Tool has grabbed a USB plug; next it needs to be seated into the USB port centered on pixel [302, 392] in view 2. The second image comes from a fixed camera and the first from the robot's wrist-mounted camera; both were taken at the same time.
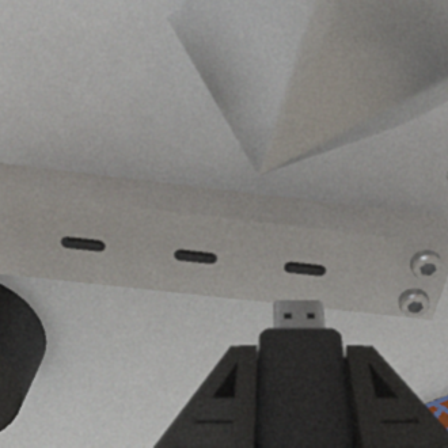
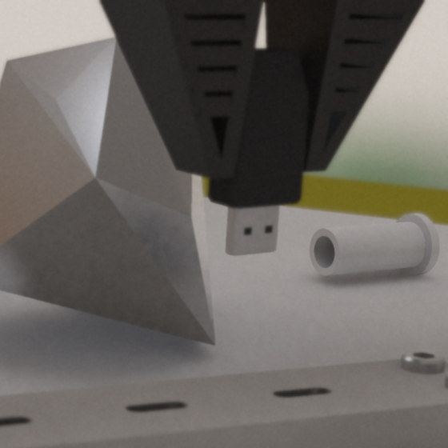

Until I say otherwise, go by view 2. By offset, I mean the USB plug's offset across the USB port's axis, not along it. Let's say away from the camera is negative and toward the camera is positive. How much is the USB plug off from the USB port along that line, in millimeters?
-6.1 mm
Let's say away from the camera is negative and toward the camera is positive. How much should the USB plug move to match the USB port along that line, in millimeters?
+6.1 mm
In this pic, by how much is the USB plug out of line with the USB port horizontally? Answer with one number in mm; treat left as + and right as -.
+8.4 mm
